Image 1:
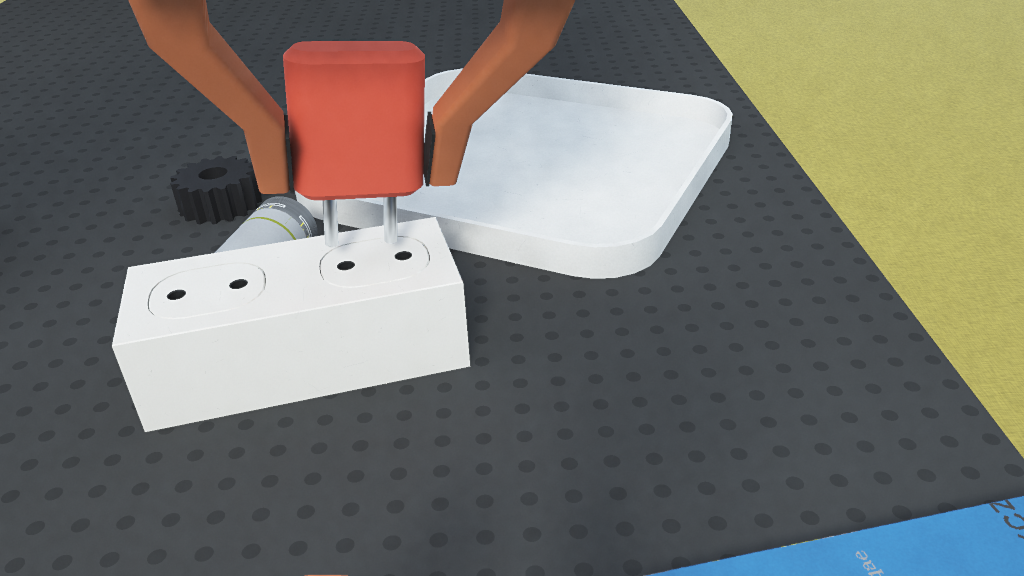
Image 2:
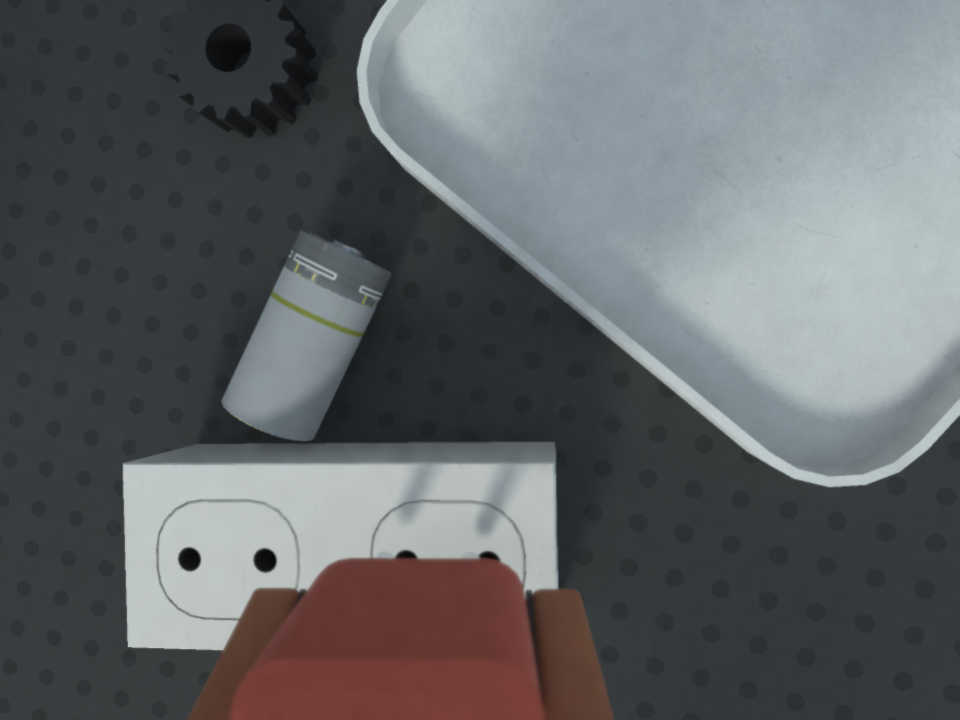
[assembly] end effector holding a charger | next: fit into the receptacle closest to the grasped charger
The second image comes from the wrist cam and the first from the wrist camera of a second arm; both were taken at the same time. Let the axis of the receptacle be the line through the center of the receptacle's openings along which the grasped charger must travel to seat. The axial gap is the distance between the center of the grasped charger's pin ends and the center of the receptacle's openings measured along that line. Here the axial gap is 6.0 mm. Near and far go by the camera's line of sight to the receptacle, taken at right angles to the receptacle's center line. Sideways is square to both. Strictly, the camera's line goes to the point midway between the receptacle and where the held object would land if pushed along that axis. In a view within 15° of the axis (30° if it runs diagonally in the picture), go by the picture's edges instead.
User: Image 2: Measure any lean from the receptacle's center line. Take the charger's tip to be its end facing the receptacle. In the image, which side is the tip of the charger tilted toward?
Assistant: Left
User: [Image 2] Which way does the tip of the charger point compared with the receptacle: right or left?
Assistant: Left
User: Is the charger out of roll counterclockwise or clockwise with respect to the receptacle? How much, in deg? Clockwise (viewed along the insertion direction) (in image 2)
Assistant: clockwise, 1.4°
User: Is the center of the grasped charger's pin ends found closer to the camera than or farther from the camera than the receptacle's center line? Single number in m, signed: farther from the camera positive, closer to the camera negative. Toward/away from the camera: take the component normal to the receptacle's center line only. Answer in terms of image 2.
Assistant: 0.000
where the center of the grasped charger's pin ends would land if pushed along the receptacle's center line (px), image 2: [432, 552]
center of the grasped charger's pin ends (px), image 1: [361, 243]
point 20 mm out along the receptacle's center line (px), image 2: [430, 594]
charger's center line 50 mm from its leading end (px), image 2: [398, 671]
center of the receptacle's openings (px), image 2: [447, 563]
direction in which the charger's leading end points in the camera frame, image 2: [0.01, -0.02, 1.00]
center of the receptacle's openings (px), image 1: [374, 260]
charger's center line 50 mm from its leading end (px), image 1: [356, 95]
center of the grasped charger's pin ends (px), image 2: [427, 560]
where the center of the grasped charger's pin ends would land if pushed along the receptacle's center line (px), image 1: [364, 258]
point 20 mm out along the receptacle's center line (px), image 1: [366, 206]
